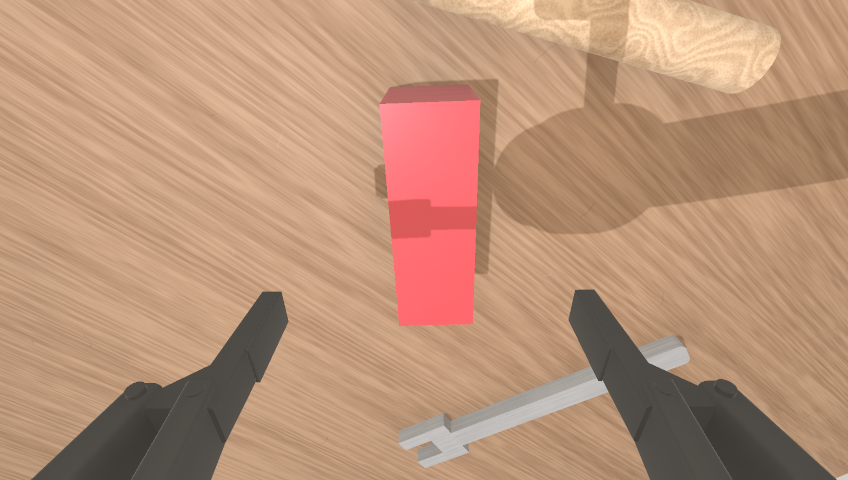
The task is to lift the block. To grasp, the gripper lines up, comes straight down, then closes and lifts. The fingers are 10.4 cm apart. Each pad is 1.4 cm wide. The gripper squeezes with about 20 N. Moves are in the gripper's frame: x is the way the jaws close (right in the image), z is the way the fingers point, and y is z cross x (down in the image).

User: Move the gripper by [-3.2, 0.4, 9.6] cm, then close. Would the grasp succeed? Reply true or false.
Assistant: false

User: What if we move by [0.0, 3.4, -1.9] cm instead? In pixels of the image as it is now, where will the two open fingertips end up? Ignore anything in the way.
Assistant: [286, 411] and [572, 410]

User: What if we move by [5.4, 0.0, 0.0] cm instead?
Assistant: [433, 305] and [721, 304]
